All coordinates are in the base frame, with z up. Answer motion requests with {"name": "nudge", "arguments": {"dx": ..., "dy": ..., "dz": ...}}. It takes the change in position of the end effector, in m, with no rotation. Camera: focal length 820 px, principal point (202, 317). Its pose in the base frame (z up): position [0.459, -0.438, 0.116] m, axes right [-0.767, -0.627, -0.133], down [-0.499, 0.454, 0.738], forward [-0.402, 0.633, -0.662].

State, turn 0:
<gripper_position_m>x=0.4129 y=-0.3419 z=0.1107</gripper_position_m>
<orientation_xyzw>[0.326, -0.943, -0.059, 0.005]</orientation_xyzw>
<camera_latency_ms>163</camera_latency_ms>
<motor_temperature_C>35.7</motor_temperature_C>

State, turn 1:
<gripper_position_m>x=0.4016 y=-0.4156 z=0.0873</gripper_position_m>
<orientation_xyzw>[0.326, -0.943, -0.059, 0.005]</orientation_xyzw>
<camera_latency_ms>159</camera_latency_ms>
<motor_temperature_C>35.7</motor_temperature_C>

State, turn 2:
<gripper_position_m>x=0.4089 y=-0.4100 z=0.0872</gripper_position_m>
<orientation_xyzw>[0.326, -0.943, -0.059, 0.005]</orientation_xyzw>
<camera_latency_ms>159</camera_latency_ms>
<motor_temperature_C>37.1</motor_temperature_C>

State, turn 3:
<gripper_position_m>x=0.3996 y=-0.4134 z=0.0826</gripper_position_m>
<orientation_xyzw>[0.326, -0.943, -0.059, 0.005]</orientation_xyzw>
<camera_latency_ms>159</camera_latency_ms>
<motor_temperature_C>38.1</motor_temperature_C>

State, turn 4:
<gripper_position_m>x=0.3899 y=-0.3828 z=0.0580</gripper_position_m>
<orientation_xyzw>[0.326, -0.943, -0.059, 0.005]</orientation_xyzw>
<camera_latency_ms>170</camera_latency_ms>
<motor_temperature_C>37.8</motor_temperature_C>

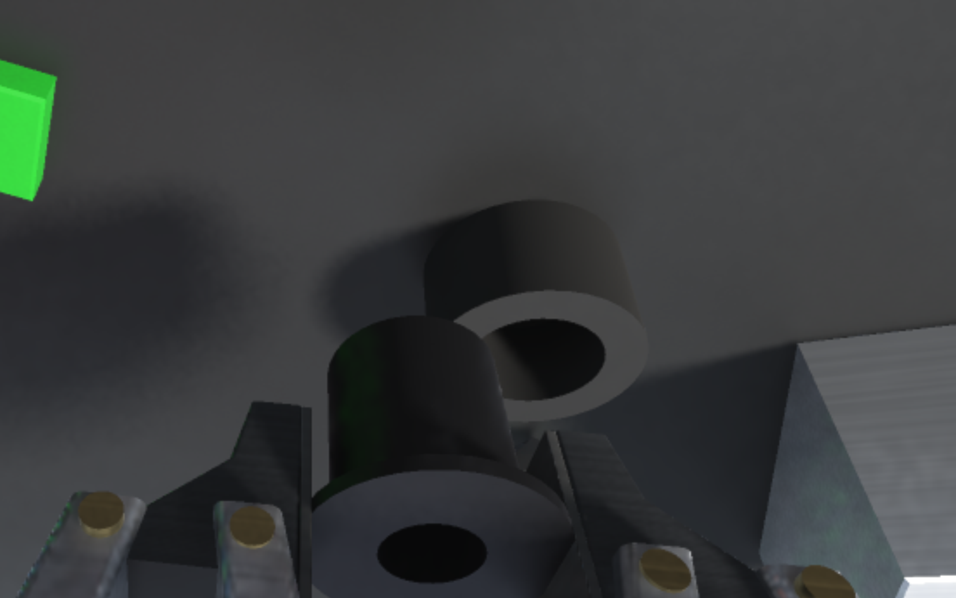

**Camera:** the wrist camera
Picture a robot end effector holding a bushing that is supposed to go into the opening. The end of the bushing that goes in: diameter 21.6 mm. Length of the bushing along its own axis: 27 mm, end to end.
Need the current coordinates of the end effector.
x=0.3899 y=-0.3828 z=0.0580

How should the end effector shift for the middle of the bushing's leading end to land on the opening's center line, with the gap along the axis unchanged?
{"name": "nudge", "arguments": {"dx": -0.0342, "dy": 0.0009, "dz": 0.0000}}

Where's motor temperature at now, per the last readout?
37.8 C

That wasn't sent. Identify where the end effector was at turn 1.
x=0.4016 y=-0.4156 z=0.0873
